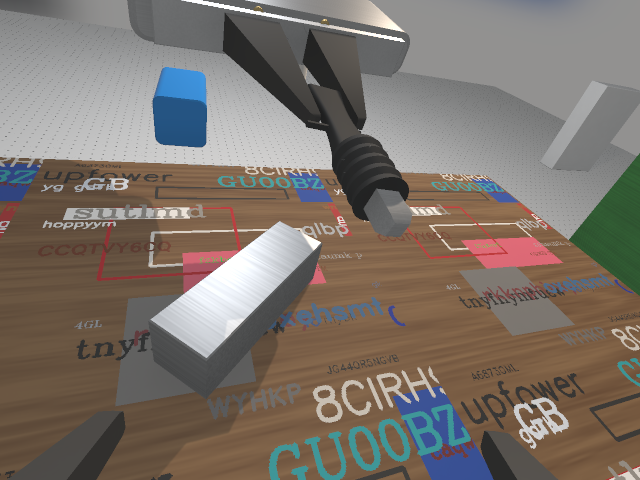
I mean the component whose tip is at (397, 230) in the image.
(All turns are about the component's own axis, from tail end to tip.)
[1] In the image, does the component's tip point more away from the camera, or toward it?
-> toward
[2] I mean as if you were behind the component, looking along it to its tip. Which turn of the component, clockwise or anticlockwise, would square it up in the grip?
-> clockwise
